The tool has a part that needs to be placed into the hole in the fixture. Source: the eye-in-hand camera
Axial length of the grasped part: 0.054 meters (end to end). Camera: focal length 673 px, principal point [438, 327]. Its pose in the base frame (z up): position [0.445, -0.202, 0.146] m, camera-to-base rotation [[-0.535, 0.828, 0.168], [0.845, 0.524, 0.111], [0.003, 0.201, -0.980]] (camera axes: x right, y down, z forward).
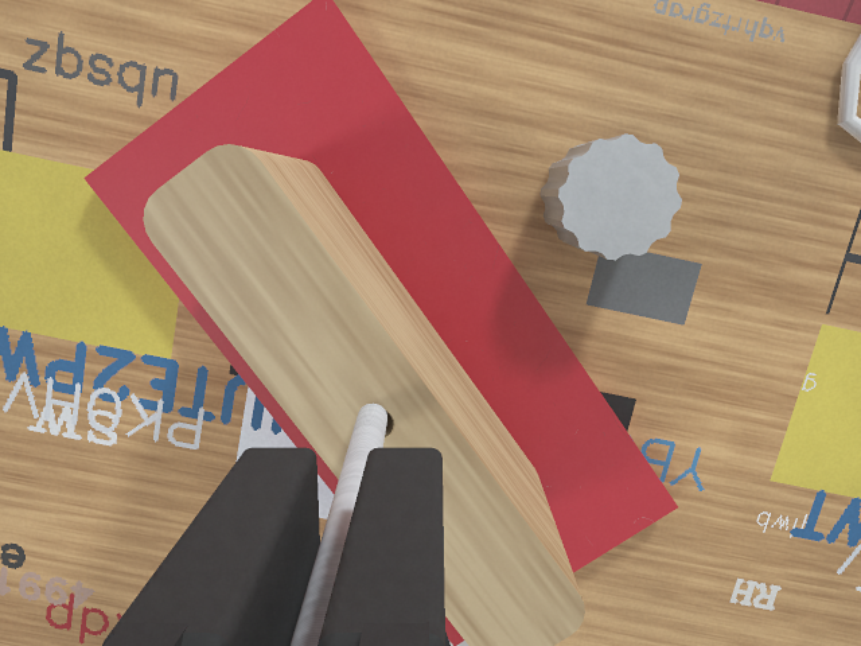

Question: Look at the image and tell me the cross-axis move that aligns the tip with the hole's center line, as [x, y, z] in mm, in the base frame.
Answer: [0.6, 1.1, 0.0]
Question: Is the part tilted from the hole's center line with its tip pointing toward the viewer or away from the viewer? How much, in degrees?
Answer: 0 degrees
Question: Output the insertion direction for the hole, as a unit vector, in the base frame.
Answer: [0.00, 0.00, -1.00]
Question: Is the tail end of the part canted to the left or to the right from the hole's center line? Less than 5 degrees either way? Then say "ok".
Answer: ok
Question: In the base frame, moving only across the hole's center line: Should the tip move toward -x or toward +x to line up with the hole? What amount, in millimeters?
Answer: +x, 0.6 mm
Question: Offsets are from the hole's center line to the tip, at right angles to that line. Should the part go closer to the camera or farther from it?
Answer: Farther
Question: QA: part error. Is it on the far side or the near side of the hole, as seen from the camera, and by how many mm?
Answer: Near side, 0.9 mm
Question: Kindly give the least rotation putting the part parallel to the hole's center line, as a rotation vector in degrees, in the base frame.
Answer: [1, 1, 0]
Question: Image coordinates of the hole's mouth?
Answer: [377, 424]
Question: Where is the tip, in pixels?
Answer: [372, 417]
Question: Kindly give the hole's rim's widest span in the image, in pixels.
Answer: 32 px
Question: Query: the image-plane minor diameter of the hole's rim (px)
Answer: 30 px
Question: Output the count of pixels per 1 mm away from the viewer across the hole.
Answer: 6.6
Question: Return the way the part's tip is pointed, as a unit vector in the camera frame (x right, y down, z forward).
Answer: [-0.02, -0.20, 0.98]
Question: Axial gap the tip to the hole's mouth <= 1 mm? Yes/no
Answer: yes
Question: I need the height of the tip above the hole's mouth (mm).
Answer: 0.2 mm
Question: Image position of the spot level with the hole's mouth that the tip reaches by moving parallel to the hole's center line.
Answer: [372, 417]
